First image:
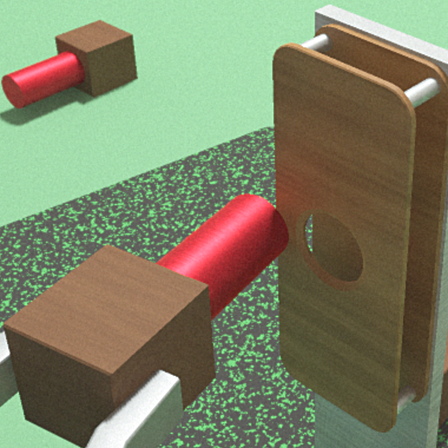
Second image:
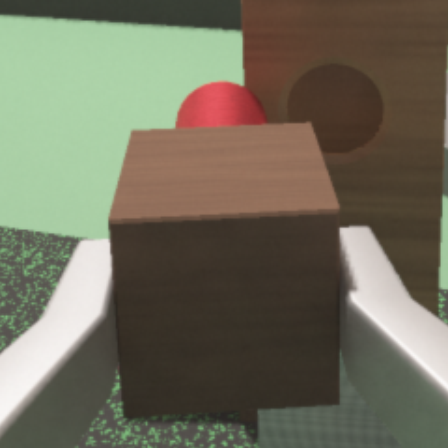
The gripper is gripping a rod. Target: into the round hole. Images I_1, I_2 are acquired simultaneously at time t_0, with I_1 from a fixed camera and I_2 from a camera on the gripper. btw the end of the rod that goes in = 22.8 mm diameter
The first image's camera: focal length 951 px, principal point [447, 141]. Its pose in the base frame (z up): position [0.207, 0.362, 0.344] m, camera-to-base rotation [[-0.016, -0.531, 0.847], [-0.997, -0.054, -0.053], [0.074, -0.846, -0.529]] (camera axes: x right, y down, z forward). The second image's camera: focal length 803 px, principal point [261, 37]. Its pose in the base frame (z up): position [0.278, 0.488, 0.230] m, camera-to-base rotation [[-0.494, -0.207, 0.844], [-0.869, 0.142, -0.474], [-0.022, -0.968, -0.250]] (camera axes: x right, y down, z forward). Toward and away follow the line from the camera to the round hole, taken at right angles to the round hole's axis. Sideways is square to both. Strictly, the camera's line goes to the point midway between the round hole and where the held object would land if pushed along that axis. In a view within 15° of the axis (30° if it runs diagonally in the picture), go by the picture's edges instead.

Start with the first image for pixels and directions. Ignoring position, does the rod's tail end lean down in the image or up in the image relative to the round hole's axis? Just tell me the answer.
Down
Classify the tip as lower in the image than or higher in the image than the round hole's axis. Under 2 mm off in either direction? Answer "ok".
Higher
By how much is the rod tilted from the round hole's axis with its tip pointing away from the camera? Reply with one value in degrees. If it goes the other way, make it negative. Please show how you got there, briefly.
If it were straight, the rod would be seen about 57° from end-on
It's seen about 50° from end-on
Its tail end leans 57 - 50 = 7° towards the camera, so its tip points away from the camera
Answer: 7
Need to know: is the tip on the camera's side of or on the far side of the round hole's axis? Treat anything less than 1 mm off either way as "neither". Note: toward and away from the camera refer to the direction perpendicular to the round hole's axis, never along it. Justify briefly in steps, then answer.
The first image: tip at [258, 225], round hole at [330, 250]
The second image: tip at [221, 124], round hole at [334, 111]
Let g be the gap along the axis, d the offset away from the first image's camera, and s the offset downward in the first image
s ≈ -18.8 mm
In the first image it looks 13.7 mm out along the axis: 0.81 g + 0.59 d + 0.02 s = 13.7
In the second image it looks -27.6 mm across the axis (right is positive): -0.6 d + 0.8 s = -27.6
Solving: g = 2.1 mm, d = 20.9 mm
Answer: Far side
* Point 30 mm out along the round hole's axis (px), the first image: [258, 301]
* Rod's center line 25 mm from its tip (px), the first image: [208, 269]
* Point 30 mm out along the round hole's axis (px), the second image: [330, 159]
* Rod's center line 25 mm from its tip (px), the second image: [223, 165]
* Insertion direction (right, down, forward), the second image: [0.12, -0.25, 0.96]
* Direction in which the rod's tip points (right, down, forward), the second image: [-0.06, -0.25, 0.97]
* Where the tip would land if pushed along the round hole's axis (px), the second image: [223, 121]
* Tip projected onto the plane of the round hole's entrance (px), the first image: [263, 222]
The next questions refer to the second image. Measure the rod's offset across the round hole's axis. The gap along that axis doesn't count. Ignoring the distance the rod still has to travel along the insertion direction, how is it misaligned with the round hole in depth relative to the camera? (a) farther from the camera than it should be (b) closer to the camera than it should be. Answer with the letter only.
a
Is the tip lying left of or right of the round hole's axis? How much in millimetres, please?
26.0 mm left
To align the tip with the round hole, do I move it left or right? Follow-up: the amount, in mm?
26.0 mm right
